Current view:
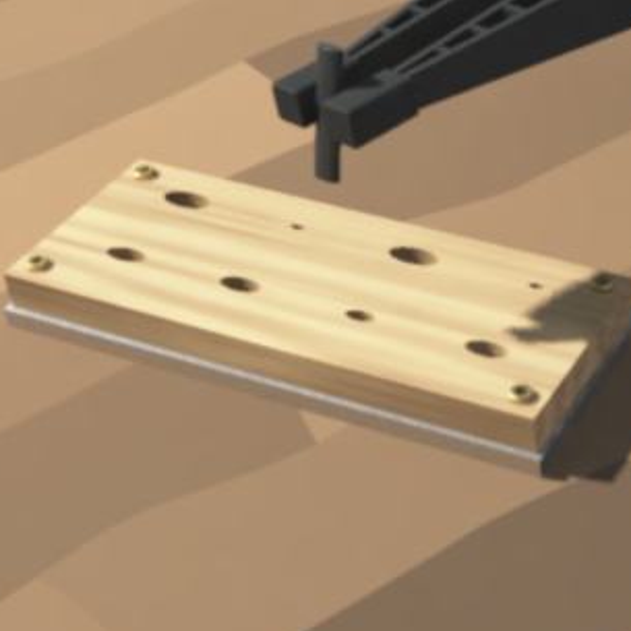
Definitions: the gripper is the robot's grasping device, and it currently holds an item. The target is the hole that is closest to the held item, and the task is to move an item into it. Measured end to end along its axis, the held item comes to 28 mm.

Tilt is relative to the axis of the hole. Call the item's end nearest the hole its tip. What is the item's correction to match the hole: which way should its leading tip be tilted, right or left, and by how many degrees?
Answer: Right, 9 degrees
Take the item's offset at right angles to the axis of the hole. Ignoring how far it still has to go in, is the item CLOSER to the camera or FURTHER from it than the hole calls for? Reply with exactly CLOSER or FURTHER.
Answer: FURTHER
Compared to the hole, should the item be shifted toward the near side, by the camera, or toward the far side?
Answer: Toward the near side, 1.6 mm.
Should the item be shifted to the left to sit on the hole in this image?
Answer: No
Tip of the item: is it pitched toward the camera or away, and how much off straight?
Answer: Toward, 14°
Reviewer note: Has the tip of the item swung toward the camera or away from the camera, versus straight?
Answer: The tip has swung 14° toward the camera.
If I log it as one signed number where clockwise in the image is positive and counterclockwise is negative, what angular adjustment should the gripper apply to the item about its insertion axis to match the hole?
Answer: -19°
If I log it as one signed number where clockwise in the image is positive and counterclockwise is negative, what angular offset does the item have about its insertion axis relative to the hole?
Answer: 19°
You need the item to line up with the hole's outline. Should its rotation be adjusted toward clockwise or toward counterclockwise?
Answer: It should be adjusted toward counterclockwise.
